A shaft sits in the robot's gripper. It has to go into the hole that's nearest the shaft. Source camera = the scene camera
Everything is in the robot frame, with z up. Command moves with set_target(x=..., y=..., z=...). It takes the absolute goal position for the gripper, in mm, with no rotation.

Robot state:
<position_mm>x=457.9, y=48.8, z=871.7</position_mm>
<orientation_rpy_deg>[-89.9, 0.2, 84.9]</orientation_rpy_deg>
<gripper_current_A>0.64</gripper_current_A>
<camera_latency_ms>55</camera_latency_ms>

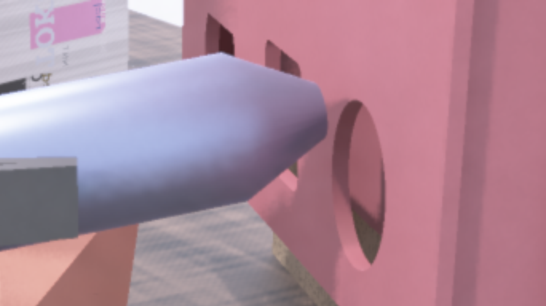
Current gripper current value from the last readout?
0.64 A
